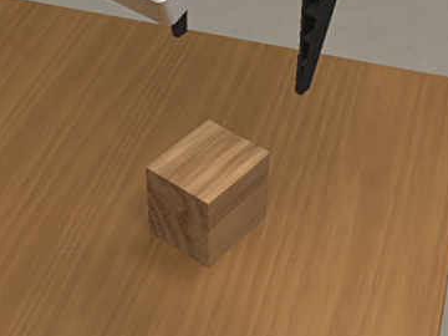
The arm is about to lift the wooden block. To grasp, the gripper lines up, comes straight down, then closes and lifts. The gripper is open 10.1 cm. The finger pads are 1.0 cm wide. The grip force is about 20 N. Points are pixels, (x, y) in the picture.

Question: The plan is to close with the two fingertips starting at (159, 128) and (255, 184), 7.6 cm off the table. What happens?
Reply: The fingers miss it, and close on air.
